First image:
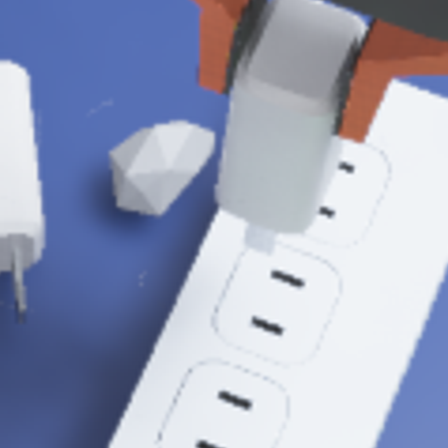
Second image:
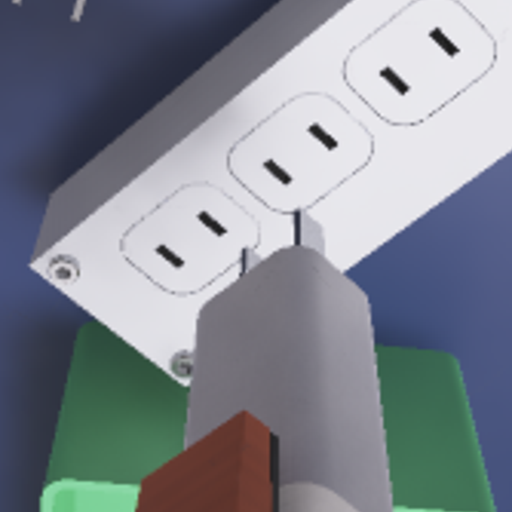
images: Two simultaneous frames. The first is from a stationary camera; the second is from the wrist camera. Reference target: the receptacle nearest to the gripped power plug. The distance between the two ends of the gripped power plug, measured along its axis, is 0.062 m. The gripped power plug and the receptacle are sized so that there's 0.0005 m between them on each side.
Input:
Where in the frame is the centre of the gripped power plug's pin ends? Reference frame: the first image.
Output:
[269, 224]
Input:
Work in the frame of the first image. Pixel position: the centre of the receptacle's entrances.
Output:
[277, 302]
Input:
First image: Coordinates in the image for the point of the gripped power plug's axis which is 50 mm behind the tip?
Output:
[296, 84]
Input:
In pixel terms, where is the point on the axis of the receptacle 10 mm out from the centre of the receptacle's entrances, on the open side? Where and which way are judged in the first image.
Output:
[283, 277]
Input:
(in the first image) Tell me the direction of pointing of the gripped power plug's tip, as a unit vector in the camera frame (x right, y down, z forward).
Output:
[0.01, 0.54, 0.84]
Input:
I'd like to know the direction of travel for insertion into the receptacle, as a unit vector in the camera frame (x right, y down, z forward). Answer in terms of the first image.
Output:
[-0.02, 0.54, 0.84]
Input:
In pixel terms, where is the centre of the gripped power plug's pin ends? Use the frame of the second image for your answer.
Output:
[282, 237]
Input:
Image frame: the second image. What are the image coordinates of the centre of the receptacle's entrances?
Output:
[300, 154]
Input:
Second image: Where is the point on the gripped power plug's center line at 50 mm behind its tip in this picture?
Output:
[283, 490]
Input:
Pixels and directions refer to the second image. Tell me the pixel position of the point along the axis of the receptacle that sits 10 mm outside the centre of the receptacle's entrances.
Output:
[302, 184]
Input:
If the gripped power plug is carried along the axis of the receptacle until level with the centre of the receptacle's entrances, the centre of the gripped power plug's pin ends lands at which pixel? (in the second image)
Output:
[278, 143]
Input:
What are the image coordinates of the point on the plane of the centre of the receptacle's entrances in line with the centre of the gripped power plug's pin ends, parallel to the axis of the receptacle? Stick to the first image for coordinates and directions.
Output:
[251, 298]
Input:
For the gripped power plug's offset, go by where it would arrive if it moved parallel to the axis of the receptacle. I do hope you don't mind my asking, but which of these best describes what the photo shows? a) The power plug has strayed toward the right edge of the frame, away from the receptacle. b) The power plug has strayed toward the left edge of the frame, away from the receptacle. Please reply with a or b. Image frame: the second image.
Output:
b
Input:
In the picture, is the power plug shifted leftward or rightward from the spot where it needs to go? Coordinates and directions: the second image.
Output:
It's shifted leftward.
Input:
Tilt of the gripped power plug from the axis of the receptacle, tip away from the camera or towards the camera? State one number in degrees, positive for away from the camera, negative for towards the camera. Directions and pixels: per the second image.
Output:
0
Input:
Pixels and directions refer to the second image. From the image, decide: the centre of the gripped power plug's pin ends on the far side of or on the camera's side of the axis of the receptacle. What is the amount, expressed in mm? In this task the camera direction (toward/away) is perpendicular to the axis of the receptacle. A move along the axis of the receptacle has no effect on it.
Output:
Camera's side, 3.2 mm
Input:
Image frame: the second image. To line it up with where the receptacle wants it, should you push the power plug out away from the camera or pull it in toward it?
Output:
Push out
